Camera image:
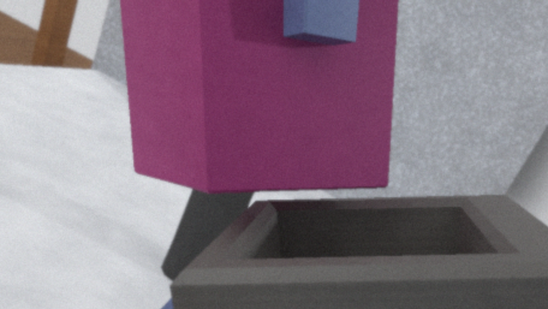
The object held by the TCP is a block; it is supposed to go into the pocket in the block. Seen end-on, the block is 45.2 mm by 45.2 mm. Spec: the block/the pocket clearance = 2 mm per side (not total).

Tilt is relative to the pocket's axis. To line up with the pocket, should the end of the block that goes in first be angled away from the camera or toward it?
away
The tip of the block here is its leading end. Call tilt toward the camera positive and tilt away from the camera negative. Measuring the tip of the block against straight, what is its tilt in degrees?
+4°
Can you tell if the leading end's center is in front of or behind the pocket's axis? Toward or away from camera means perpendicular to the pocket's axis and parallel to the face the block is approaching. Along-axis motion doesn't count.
behind
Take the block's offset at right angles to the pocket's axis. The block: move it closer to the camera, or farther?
Closer
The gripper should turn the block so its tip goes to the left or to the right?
So the tip goes to the right.
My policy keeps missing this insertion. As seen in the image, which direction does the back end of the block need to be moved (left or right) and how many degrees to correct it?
Left, 4 degrees
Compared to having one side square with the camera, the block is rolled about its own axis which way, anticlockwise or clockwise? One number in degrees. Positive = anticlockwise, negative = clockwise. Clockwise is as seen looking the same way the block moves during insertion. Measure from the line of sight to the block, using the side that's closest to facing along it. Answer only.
+28
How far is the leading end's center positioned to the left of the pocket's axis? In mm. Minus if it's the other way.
+25.0
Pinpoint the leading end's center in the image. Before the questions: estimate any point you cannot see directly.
(258, 181)
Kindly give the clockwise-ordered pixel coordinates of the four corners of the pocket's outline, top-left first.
(275, 203), (461, 199), (506, 250), (232, 256)
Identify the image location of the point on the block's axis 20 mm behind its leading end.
(257, 93)
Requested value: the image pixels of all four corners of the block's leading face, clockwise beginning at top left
(137, 174), (289, 173), (384, 188), (209, 193)
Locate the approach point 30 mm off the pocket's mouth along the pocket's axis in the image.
(365, 75)
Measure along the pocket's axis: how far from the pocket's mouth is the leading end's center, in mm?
7.2 mm
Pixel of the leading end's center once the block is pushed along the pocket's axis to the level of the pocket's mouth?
(261, 210)
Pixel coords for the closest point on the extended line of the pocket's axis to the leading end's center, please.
(367, 189)
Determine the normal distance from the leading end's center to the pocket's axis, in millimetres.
31.2
